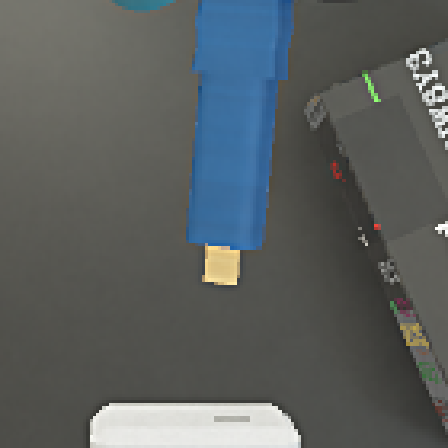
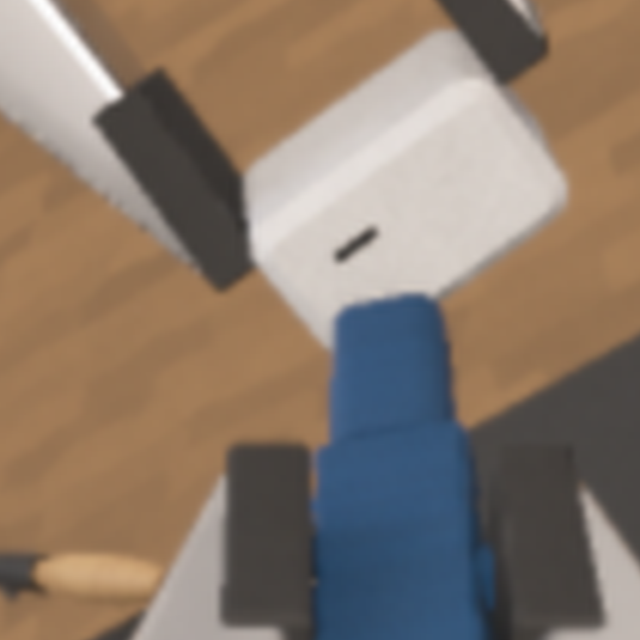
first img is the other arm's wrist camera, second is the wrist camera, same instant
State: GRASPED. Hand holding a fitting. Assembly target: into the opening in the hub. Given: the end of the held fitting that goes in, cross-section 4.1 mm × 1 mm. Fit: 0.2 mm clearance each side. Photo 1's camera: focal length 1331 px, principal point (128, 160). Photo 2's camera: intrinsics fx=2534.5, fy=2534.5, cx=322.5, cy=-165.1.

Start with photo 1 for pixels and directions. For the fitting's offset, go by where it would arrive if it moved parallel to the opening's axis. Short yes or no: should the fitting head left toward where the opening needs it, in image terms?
No

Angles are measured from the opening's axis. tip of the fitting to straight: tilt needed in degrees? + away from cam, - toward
-1.6°

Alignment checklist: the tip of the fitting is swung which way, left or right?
left

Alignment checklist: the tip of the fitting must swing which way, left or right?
right
